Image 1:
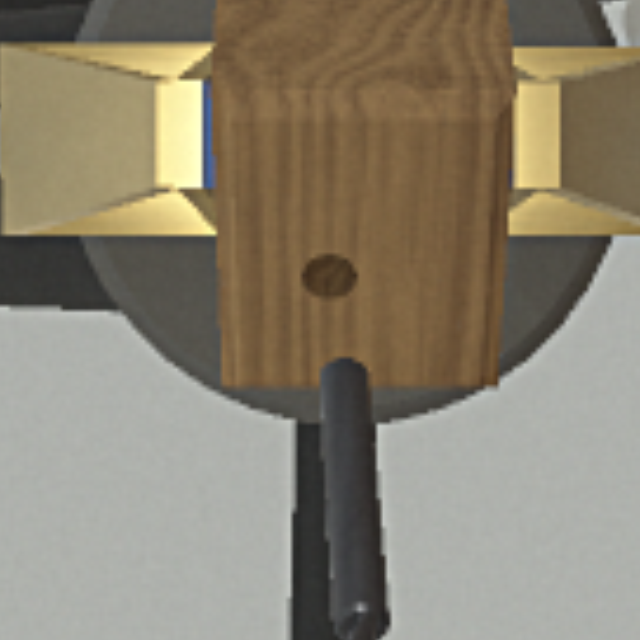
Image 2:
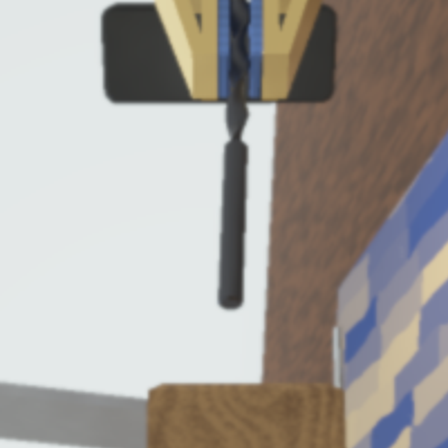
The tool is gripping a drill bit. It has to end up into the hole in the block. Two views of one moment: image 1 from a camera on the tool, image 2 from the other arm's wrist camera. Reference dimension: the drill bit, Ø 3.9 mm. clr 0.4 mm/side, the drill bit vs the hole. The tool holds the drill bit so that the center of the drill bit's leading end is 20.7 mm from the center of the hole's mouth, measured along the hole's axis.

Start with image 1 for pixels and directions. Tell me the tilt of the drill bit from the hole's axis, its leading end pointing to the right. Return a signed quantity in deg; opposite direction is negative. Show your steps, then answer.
Leading end at (344, 375)
20 mm back along its center line: (356, 549)
If it were straight, that would be at (346, 550)
The difference has a component of 10.2 px to the right
At about 14.24 px/mm, that's 10.2 / 14.24 = 0.7 mm
Its tail end leans asin(0.7 / 20) = 2° that way, so its leading end points to the left
=> -2
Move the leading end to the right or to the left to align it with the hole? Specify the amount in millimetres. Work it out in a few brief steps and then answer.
Leading end at (344, 375), hole at (329, 277)
Gap along the axis ≈ 20.7 mm
Pushed straight in, it lands at (342, 220)
Its miss has a component of 13.1 px to the right
Scale that way ≈ 11.94 px/mm
Offset = 13.1 / 11.94 = 1.1 mm
=> left, 1.1 mm
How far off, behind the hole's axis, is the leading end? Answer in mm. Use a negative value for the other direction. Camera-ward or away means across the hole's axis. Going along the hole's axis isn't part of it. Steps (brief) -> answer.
Image 1: leading end at (344, 375), hole at (329, 277)
Image 2: leading end at (230, 305), hole at (223, 419)
Let g be the gap along the axis, d the offset away from image 1's camera, and s the offset to the right in image 1
s ≈ 1.1 mm
In image 1 it looks 7.4 mm out along the axis: 0.58 g + 0.81 d = 7.4
In image 2 it looks 16.8 mm out along the axis: 0.92 g + 0.4 d - 0.01 s = 16.8
Solving: g = 20.8 mm, d = -5.7 mm
=> -5.7
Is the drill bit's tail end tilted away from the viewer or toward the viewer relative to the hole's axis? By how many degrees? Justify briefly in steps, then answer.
Leading end at (344, 375)
20 mm back along its center line: (356, 549)
If it were straight, that would be at (346, 550)
The difference has a component of 1.7 px toward the viewer
At about 10.56 px/mm, that's 1.7 / 10.56 = 0.2 mm
Its tail end leans asin(0.2 / 20) = 1° that way, so its leading end points away from the viewer
=> toward, 1°
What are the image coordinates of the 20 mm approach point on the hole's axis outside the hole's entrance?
(330, 427)
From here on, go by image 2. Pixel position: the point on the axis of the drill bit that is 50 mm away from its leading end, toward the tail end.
(240, 32)
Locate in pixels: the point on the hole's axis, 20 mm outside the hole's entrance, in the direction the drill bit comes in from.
(223, 289)
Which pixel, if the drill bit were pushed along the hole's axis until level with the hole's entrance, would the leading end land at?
(230, 435)
